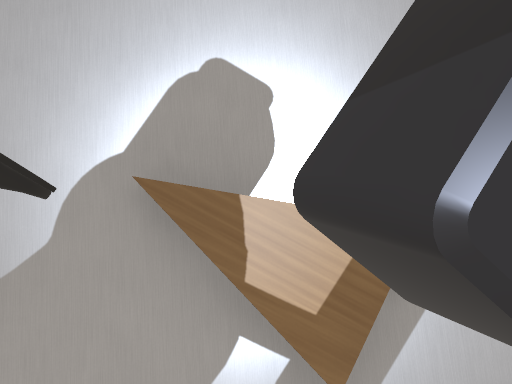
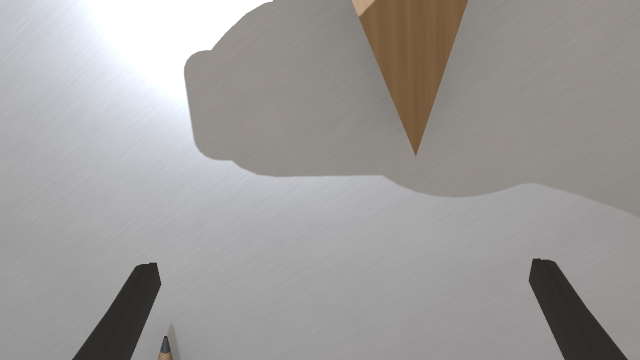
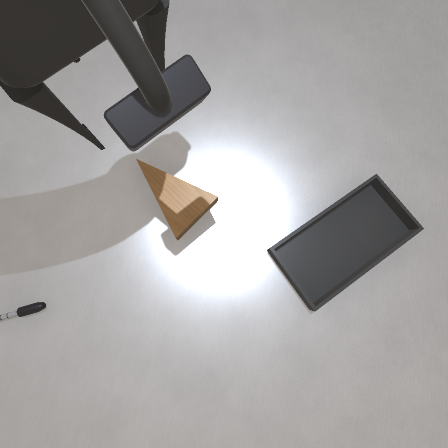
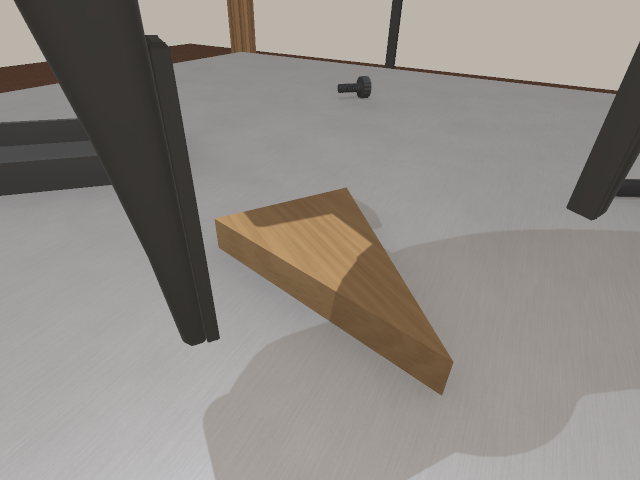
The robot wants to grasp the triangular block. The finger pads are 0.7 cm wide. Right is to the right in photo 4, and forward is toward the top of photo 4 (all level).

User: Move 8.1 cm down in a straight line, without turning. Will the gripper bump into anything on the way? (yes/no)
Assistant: yes
